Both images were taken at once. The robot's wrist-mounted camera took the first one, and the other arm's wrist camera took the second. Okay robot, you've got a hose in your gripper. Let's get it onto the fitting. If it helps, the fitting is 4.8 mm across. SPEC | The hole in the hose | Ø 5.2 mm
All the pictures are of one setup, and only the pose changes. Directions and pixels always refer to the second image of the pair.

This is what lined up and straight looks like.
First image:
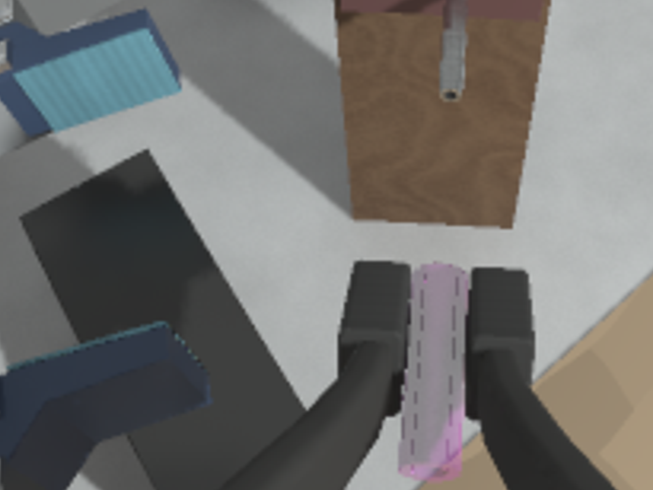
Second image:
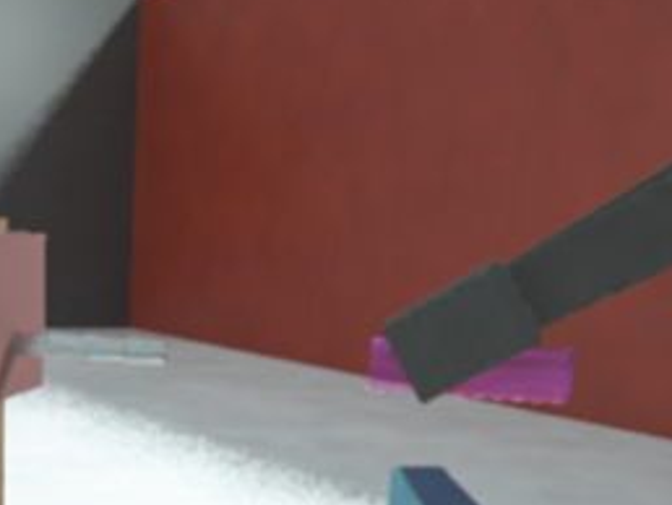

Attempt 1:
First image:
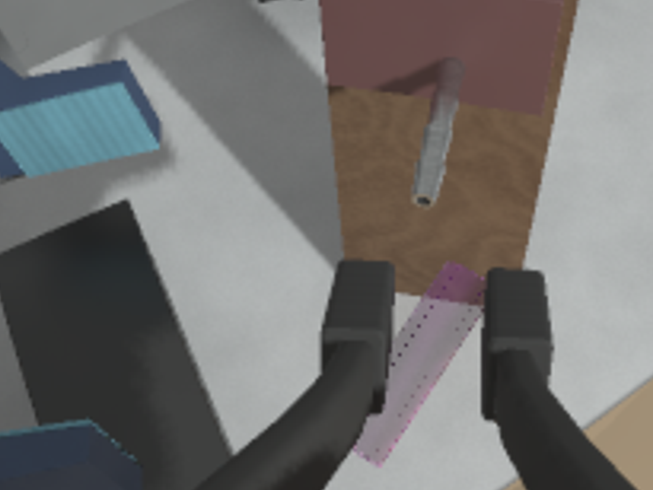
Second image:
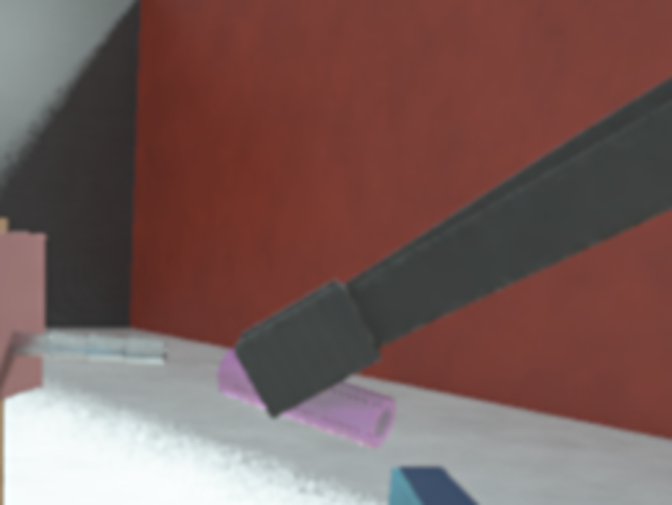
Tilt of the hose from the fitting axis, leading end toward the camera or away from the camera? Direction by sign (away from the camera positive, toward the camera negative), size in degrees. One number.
22
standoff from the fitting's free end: 10 mm

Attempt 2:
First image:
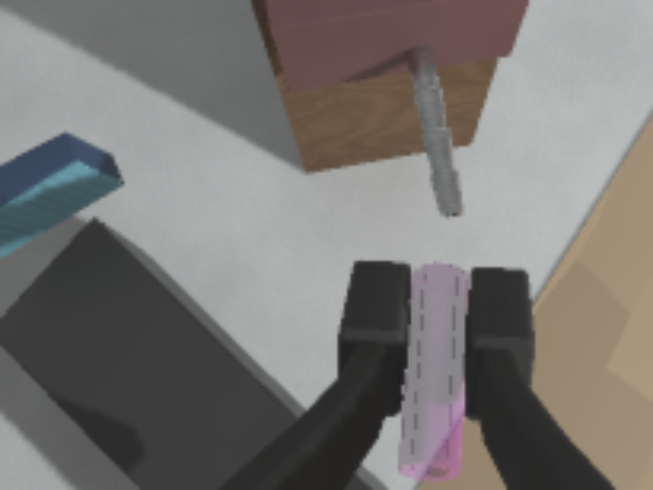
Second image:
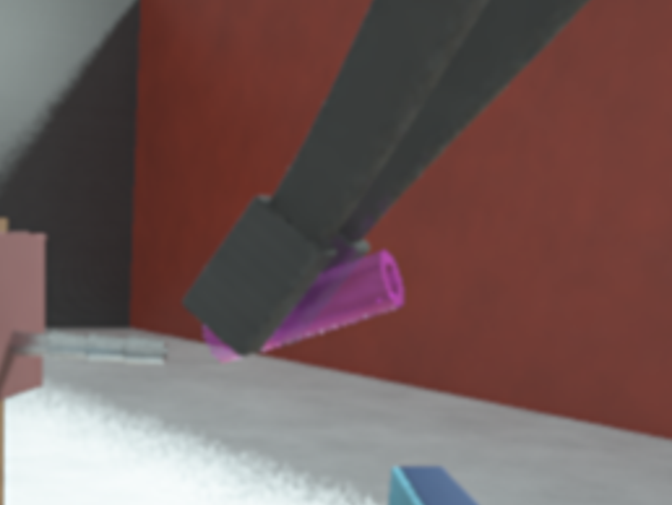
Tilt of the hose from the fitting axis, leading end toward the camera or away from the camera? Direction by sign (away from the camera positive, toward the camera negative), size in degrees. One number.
17
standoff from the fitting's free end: 10 mm

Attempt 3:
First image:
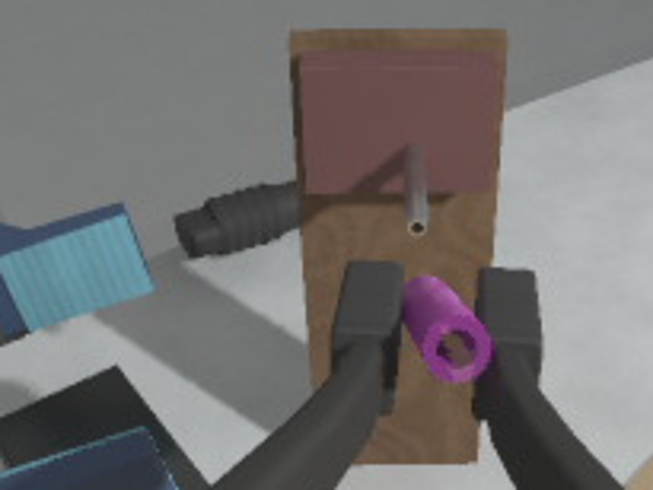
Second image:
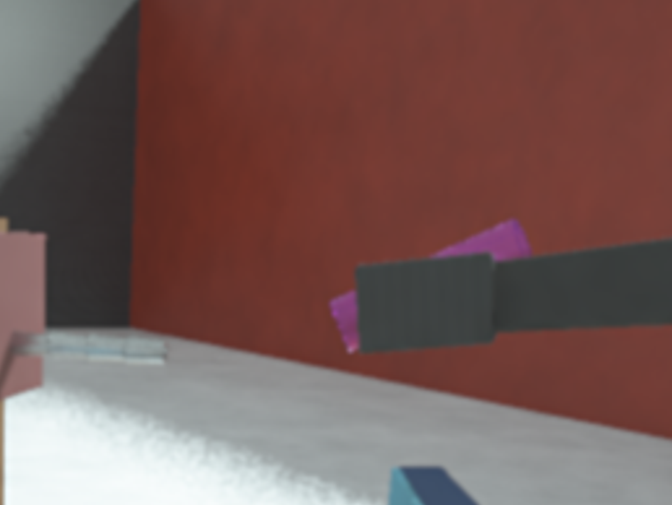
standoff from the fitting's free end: 30 mm

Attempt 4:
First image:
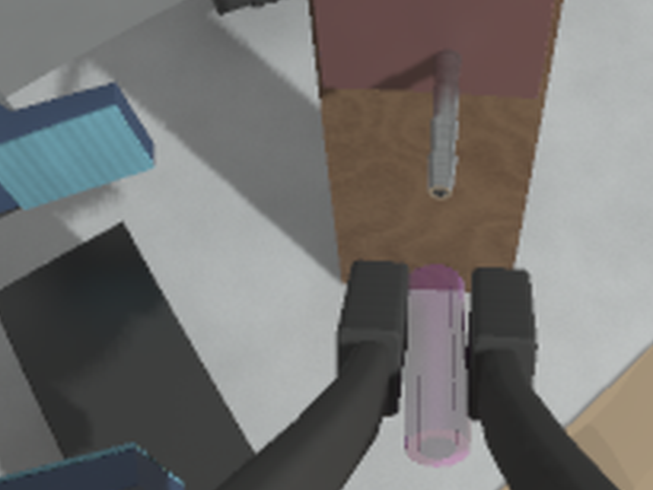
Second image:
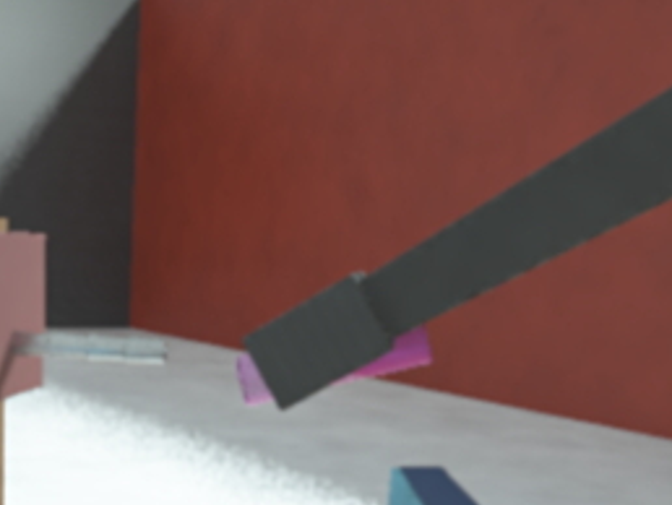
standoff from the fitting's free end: 14 mm

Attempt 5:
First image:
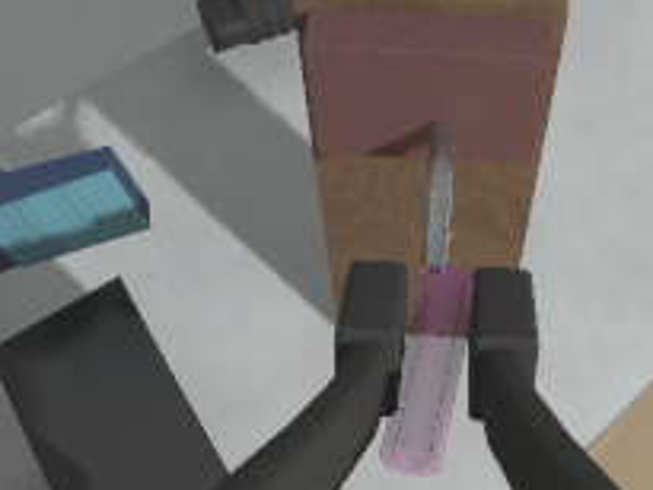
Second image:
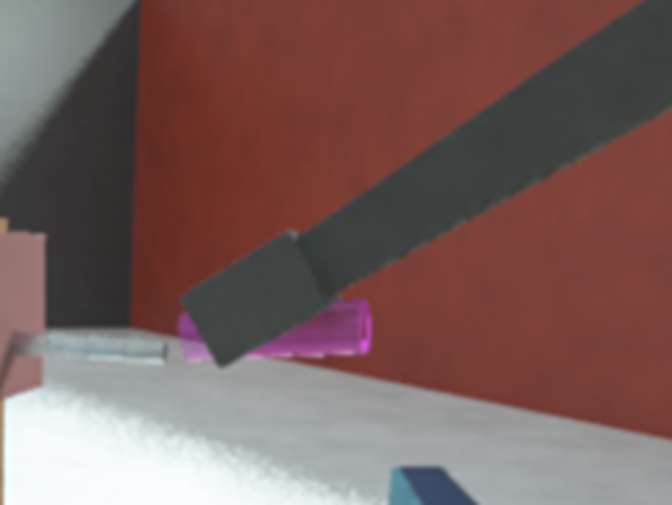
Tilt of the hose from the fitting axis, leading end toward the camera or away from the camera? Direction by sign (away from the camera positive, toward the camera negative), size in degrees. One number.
8
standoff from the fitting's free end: 3 mm
